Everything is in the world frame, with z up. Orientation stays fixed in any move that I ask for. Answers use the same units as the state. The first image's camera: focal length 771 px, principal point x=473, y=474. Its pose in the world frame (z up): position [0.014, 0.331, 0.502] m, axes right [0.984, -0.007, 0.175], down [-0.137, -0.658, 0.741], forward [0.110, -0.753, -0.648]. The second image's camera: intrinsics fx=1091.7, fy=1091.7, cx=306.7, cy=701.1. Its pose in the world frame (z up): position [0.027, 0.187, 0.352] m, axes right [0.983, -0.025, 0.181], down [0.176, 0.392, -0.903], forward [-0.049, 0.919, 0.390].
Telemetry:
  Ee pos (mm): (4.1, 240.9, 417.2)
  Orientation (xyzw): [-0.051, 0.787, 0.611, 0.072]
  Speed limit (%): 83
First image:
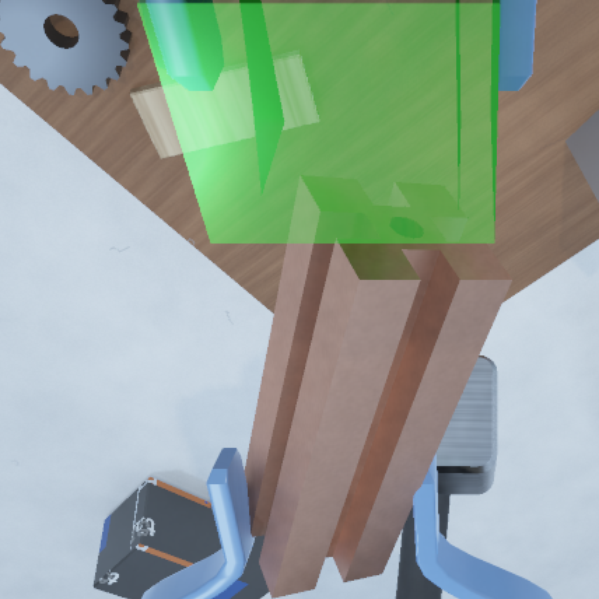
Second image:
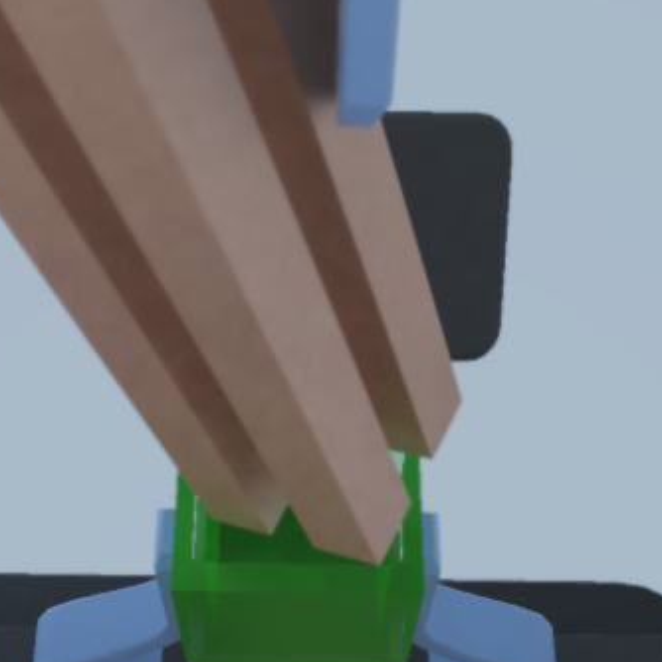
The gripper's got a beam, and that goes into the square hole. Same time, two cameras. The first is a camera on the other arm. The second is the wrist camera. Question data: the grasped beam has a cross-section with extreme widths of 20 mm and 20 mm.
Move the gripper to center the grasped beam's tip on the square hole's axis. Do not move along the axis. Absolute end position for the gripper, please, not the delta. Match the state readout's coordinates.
(-0.1, 240.8, 419.8)
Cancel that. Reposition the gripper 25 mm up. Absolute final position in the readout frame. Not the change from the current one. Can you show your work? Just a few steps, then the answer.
Now at (4.1, 240.9, 417.2)
Move by (0.0, 0.0, 25.0)
x: 4.1 + 0.0 = 4.1
y: 240.9 + 0.0 = 240.9
z: 417.2 + 25.0 = 442.2
=> (4.1, 240.9, 442.2)
